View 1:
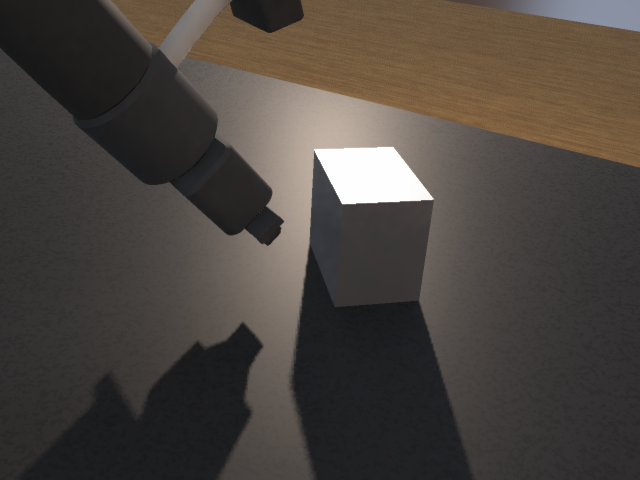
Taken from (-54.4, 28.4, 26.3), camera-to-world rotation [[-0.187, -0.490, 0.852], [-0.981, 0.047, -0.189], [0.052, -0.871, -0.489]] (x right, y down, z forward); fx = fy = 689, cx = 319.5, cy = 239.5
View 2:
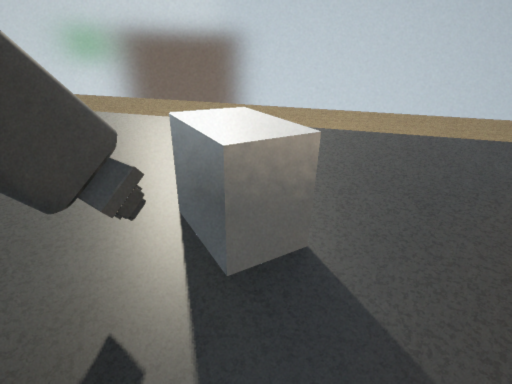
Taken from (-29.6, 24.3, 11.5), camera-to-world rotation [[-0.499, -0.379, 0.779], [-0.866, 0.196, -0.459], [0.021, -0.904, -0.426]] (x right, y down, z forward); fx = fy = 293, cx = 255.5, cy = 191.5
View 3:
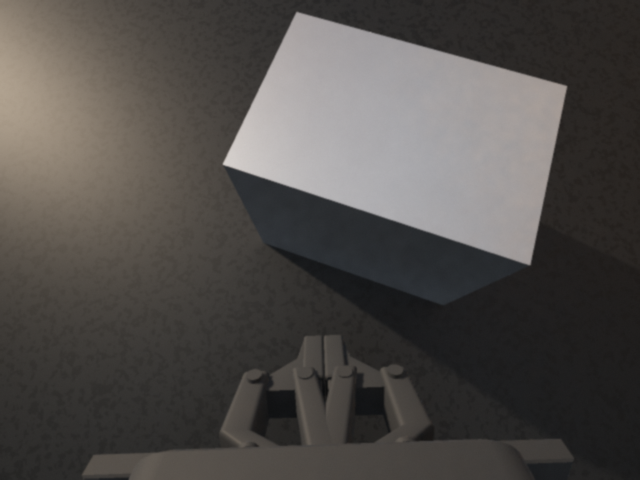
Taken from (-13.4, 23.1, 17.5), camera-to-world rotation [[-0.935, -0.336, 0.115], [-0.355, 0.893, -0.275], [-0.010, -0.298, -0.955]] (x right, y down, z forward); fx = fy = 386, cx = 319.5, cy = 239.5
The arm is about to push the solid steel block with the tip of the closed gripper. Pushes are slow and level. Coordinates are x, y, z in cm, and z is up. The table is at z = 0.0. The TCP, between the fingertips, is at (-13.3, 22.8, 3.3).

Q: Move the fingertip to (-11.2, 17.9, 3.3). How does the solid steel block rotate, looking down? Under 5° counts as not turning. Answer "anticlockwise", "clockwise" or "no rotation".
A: clockwise
